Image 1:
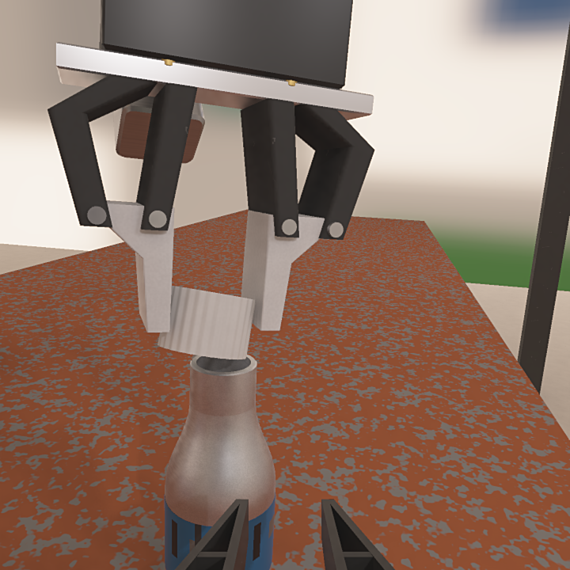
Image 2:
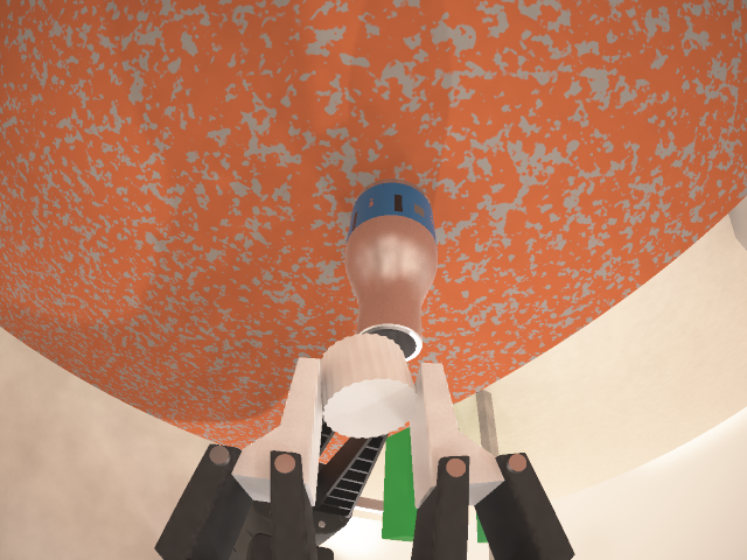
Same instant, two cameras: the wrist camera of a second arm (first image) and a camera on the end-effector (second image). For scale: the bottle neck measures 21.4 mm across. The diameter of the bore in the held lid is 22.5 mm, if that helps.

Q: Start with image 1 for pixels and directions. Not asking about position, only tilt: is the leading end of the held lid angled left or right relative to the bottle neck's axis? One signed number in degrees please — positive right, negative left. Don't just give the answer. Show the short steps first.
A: Leading end at (202, 351)
10 mm back along its center line: (208, 319)
If it were straight, that would be at (202, 319)
The difference has a component of 5.1 px right
At about 3.31 px/mm, that's 5.1 / 3.31 = 1.5 mm
Its tail end leans asin(1.5 / 10) = 9° that way, so its leading end points left
Answer: -9
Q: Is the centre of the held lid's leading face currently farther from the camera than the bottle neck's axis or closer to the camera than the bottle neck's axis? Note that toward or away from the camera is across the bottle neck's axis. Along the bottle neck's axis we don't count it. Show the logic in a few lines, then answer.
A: Image 1: leading end at (202, 351), bottle neck at (223, 361)
Image 2: leading end at (362, 366), bottle neck at (388, 346)
Let g be the gap along the axis, d the offset away from image 1's camera, and s the offset to the right in image 1
s ≈ -6.7 mm
In image 1 it looks 3.2 mm out along the axis: 0.93 g + 0.36 d + 0.01 s = 3.2
In image 2 it looks 6.6 mm out along the axis: 0.8 g - 0.57 d + 0.18 s = 6.6
Solving: g = 5.7 mm, d = -5.7 mm
Answer: closer
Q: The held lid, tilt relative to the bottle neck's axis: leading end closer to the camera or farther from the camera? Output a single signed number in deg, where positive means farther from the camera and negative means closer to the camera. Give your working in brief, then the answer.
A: If it were straight, the held lid would be seen about 70° from end-on
It's seen about 84° from end-on
Its tail end leans 84 - 70 = 14° farther from the camera, so its leading end points closer to the camera
Answer: -14
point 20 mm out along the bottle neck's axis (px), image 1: (225, 301)
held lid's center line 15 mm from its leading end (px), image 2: (369, 402)
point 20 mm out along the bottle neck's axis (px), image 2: (386, 402)
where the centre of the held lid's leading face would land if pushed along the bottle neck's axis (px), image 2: (363, 351)
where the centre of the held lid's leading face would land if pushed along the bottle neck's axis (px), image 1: (202, 368)
